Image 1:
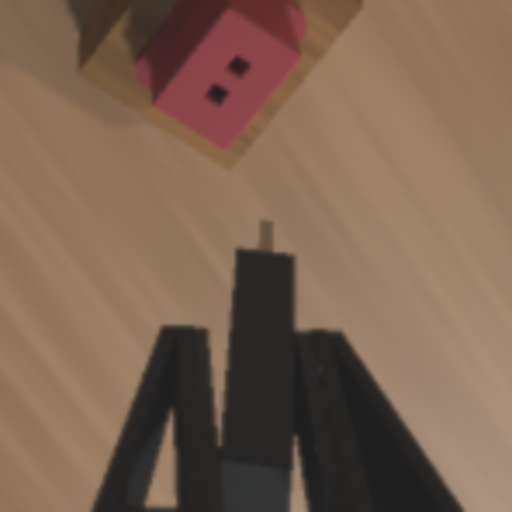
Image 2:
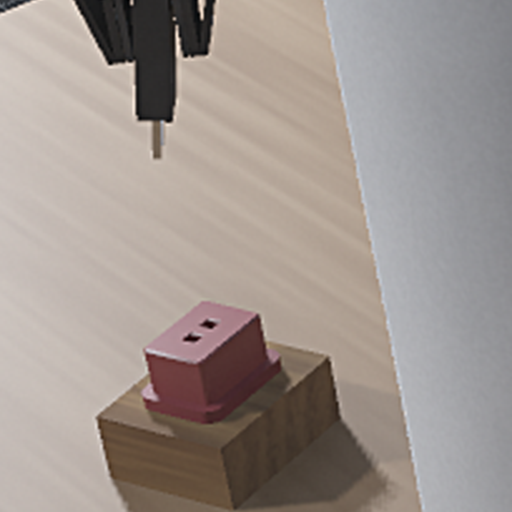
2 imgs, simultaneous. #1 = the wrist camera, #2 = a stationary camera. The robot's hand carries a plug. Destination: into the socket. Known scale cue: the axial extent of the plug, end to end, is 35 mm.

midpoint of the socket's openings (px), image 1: [227, 80]
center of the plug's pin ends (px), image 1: [265, 246]
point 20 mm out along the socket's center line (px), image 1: [242, 163]
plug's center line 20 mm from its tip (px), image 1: [258, 381]
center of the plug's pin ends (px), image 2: [158, 150]
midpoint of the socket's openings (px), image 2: [201, 330]
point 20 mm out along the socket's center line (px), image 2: [180, 231]
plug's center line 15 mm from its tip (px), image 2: [155, 70]
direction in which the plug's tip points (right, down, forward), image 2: [-0.05, 0.80, 0.60]
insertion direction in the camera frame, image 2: [0.10, 0.78, 0.61]
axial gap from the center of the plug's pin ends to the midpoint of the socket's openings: 3.59 cm
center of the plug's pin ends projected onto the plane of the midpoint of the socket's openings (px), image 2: [197, 330]
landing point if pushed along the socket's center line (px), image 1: [233, 81]
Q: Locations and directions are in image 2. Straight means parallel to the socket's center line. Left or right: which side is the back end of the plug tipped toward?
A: Right
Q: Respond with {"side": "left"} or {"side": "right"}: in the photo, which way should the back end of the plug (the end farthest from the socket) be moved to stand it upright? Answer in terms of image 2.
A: {"side": "left"}
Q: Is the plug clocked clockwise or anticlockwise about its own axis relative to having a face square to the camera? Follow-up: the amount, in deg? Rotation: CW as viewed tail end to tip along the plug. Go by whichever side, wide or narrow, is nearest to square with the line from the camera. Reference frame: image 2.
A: Hard to tell from this view: probably between 32 degrees clockwise and 2 degrees clockwise. I'd look again from closer, or from another side.
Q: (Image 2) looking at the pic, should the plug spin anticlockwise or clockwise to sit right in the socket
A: clockwise
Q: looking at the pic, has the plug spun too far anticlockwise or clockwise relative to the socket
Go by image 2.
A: anticlockwise
